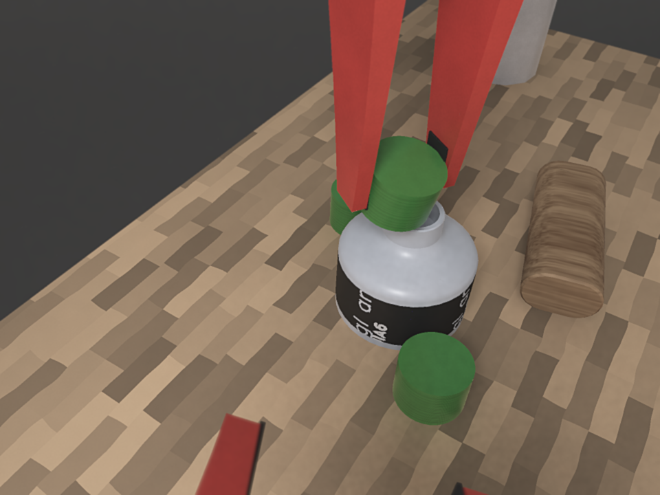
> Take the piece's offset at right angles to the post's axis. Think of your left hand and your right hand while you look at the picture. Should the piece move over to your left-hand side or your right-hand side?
It should move over to the right-hand side.
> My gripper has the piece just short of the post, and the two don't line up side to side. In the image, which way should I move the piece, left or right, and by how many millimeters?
Right, 10.6 mm
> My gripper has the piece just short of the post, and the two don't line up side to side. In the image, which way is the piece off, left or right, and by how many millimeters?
Left, 10.6 mm
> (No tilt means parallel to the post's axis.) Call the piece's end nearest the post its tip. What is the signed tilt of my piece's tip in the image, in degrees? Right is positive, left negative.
-10.4°
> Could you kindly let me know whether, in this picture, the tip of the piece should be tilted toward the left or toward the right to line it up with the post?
The tip should be tilted toward the right.
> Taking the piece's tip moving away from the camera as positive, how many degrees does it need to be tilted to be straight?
-8.7°
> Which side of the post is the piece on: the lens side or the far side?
the lens side
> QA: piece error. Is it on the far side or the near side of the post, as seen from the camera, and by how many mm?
Near side, 9.3 mm
